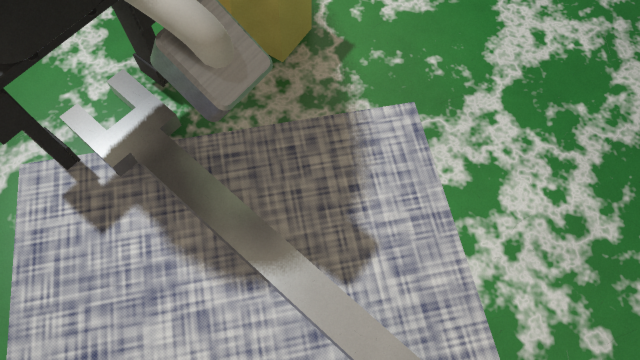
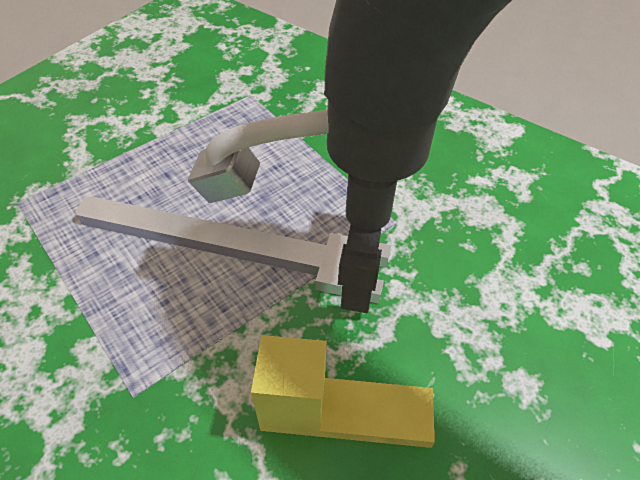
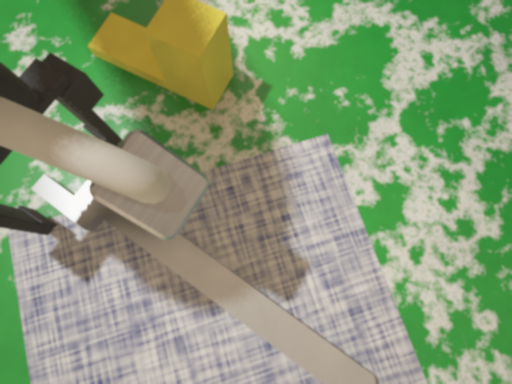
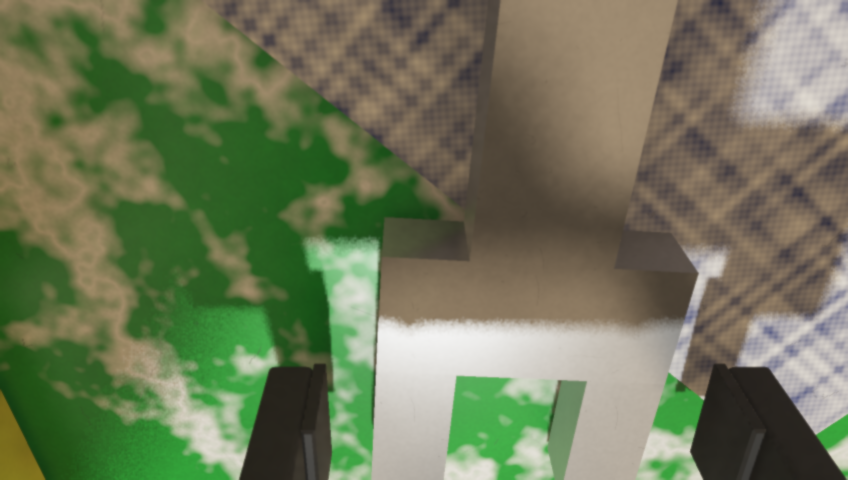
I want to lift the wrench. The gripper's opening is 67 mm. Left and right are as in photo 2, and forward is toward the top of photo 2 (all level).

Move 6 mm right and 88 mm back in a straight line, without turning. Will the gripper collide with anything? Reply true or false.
true
